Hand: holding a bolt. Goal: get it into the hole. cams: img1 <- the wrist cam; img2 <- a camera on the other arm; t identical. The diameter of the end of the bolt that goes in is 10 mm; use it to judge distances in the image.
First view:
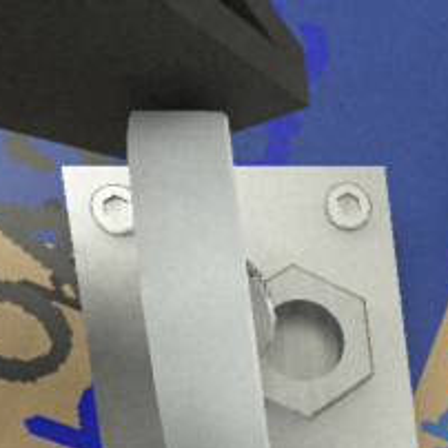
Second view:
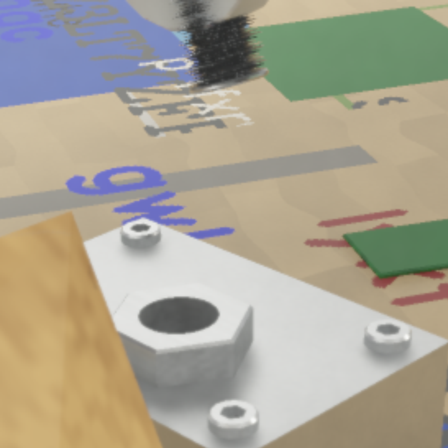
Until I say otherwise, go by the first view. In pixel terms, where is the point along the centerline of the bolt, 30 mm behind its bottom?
(212, 361)

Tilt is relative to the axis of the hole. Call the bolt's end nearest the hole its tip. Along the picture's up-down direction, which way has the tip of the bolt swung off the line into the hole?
Upward

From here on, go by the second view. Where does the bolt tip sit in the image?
(229, 84)

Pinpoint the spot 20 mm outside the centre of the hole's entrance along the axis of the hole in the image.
(173, 162)

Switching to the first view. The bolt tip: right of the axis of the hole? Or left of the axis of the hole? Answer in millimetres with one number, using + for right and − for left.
-9.2

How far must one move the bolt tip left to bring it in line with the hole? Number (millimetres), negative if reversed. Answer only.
-9.2

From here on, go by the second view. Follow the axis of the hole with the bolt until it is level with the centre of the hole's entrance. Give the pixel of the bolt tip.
(231, 290)

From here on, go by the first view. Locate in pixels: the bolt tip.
(217, 300)

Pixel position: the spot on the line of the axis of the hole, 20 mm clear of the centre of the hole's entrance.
(312, 310)

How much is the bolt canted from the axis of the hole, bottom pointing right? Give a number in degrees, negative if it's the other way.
-0.9

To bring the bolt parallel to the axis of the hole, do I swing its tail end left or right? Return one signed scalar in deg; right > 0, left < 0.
-0.9

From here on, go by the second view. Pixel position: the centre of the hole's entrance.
(178, 315)

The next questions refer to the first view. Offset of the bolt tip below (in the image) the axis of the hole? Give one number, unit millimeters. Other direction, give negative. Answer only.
0.9

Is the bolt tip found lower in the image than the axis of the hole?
yes

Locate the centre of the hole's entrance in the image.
(302, 340)

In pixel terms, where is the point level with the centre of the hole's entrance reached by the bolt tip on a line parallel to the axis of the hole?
(224, 344)

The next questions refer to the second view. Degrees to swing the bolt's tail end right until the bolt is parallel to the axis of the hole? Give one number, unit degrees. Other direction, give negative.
12.0

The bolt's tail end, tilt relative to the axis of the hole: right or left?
left

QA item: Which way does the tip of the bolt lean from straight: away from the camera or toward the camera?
The tip leans 14.7° toward the camera.

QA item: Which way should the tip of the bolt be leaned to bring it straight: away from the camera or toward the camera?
The tip should be leaned 14.7° away from the camera.
